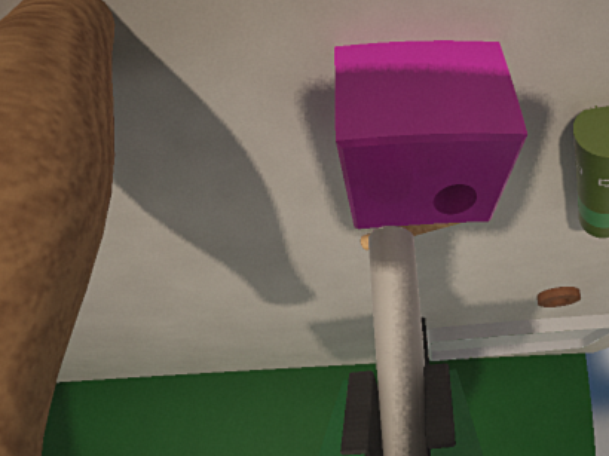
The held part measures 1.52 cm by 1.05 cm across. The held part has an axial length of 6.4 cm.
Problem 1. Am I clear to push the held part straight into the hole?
Not yet. Swing the held part's tail end 3° to the near side, pivoting on its tip. Roll it 7° clockwise, as seen from its tail end. Move the held part 16.3 mm right and 5.6 mm to the far side. Then slide it straight in.
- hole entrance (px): (455, 200)
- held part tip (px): (391, 237)
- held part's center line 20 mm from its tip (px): (397, 321)
